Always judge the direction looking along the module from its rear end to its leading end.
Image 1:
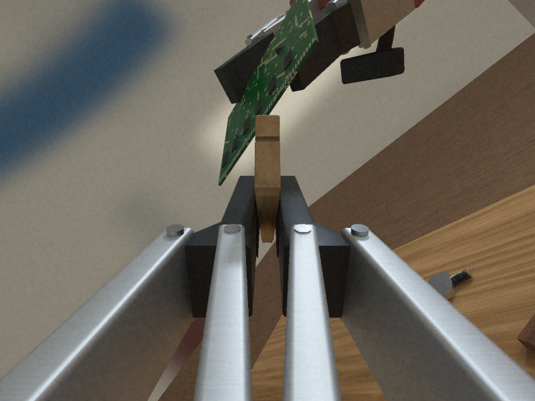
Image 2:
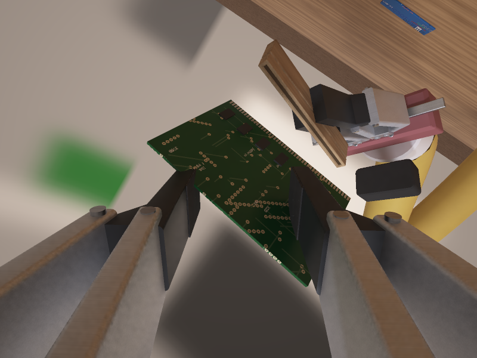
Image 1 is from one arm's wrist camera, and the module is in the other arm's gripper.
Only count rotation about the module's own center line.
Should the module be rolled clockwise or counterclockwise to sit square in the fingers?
counterclockwise

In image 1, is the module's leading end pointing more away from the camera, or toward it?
toward
